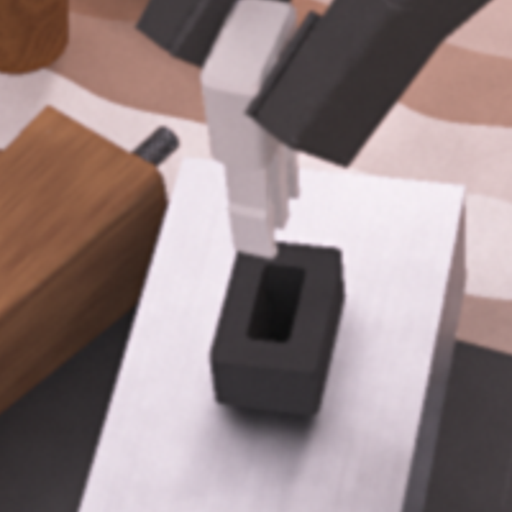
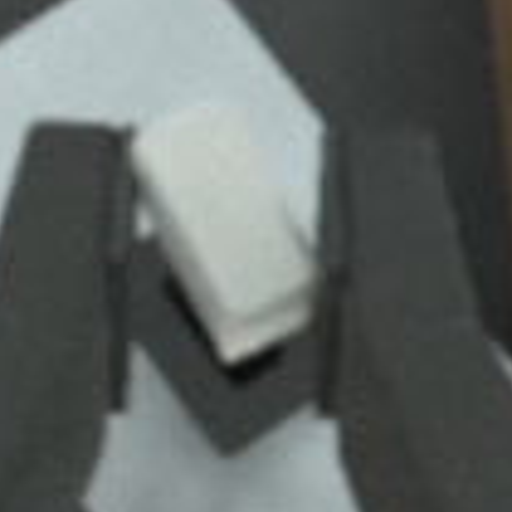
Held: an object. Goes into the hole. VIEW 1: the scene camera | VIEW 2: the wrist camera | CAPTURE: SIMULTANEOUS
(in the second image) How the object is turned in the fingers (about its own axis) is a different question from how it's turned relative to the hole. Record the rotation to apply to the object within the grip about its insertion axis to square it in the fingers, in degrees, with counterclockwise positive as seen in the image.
-30°
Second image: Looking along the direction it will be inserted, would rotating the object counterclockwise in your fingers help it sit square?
No
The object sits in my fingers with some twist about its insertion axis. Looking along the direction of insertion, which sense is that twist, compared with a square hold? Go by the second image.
Counterclockwise
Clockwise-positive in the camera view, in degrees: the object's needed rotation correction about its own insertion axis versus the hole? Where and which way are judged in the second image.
-7°
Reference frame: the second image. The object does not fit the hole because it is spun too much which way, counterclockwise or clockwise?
clockwise
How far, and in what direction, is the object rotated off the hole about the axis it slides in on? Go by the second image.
7 degrees clockwise
